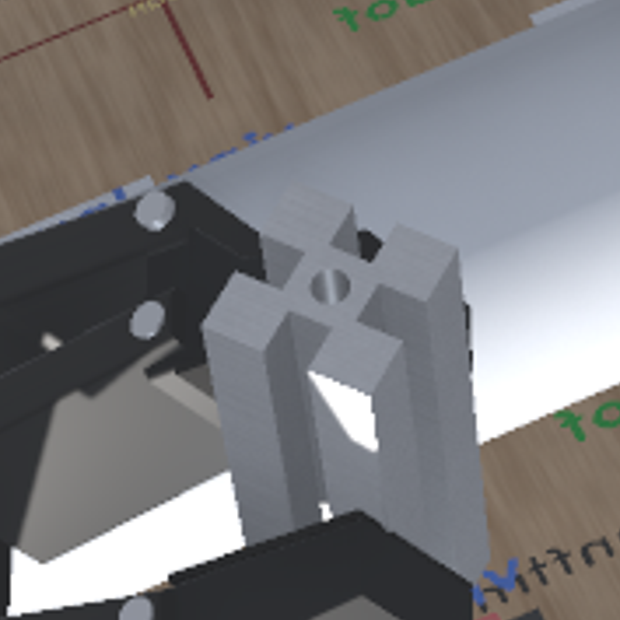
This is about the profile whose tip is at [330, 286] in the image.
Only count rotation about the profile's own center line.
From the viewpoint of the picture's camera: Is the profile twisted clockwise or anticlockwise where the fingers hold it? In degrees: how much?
28° clockwise
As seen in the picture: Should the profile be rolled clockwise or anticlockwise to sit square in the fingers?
Anticlockwise
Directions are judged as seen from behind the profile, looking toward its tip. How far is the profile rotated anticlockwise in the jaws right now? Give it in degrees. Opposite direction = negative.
28
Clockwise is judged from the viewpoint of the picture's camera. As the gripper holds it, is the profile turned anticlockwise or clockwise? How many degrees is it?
28° clockwise
